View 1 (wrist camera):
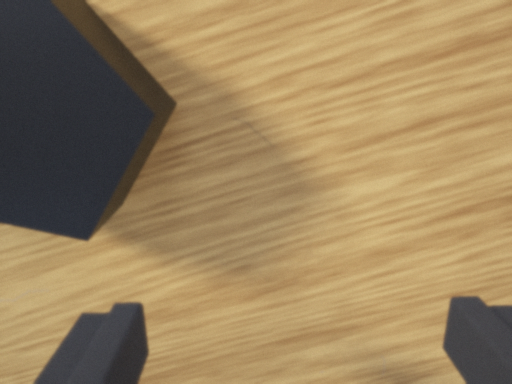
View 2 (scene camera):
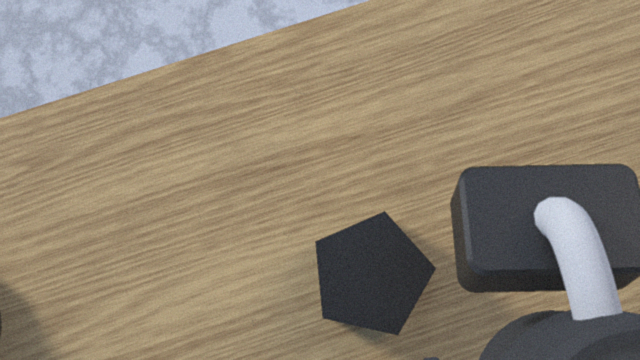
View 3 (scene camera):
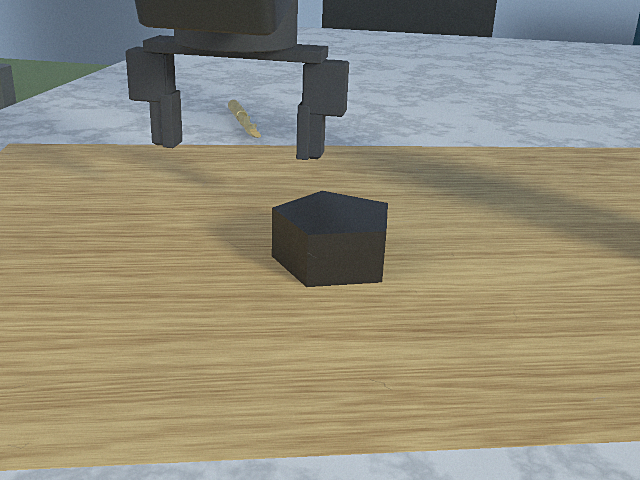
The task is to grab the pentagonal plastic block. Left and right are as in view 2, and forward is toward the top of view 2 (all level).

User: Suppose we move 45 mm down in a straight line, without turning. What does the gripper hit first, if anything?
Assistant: The table
